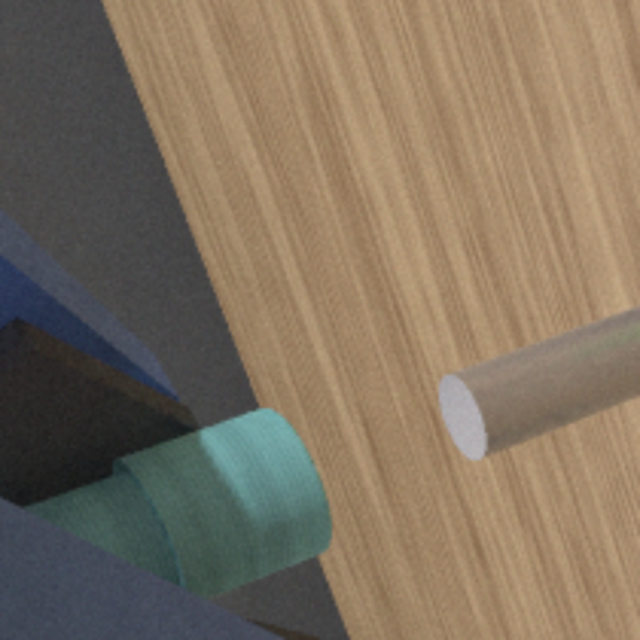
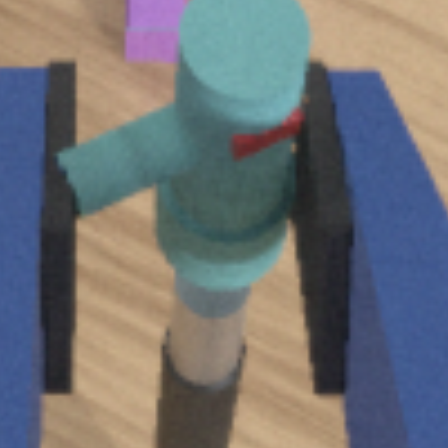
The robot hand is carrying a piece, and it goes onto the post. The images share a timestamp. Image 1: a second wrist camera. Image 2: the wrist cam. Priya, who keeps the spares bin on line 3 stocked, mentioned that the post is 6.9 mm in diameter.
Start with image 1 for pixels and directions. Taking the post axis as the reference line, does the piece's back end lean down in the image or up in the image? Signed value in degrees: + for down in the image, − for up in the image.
0
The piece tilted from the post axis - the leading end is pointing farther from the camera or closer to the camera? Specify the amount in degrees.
0 deg
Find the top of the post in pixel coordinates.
(462,418)
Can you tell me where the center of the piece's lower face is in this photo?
(296,480)
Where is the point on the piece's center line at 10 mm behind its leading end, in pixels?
(170,528)
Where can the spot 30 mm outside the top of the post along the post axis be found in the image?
(93,557)
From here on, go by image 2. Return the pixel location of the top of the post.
(213,279)
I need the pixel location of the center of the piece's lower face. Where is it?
(220,223)
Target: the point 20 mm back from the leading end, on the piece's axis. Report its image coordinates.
(232,132)
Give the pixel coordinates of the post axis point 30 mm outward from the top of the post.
(229,153)
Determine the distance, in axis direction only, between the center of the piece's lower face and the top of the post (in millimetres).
14.3
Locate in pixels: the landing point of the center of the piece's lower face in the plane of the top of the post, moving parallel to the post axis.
(212,279)
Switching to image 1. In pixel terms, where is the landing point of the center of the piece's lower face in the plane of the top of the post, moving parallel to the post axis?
(462,418)
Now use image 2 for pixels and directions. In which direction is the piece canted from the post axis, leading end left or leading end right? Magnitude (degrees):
0 deg
